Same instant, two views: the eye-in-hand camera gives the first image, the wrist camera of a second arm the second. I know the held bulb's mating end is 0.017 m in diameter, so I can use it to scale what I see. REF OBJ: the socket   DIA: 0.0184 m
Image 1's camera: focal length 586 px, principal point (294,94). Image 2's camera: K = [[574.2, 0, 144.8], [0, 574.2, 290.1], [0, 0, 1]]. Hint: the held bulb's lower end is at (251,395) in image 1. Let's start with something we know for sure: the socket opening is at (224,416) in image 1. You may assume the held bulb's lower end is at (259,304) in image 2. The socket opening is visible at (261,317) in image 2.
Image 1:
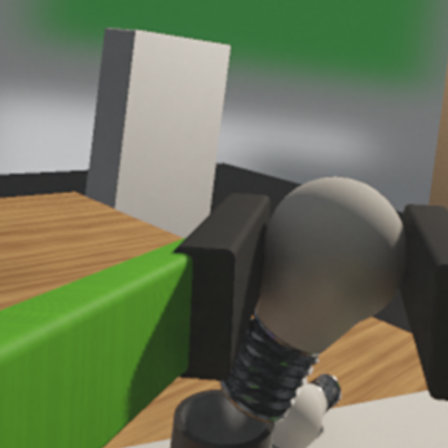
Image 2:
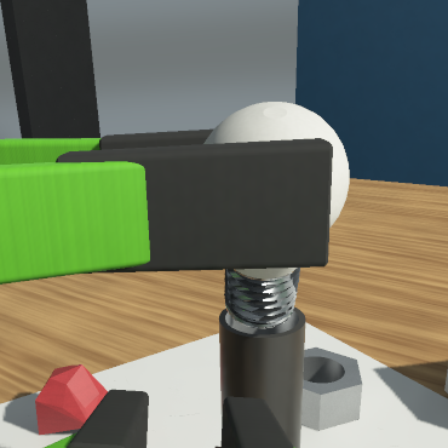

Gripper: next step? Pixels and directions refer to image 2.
Swing the held bulb's rear end 3° left and 22° to the far side, pivoting on its leading end. Move the held bulb 0.6 mm right and 5.3 mm to the far side. Then slide it straight in.
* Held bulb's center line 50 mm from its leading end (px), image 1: (368,190)
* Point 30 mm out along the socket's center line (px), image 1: (242,279)
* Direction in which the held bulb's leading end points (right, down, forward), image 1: [-0.49, 0.87, 0.04]
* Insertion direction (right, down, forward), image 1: [-0.13, 0.99, 0.03]
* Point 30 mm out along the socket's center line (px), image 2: (262,202)
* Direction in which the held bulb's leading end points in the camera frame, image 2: [0.08, 0.70, 0.71]
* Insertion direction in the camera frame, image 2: [0.07, 0.91, 0.40]
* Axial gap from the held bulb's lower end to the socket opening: 6.3 mm
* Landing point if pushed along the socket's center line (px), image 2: (259,327)
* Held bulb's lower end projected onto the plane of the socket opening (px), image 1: (247,423)

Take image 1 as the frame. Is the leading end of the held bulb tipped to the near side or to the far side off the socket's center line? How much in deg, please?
Far side, 1°
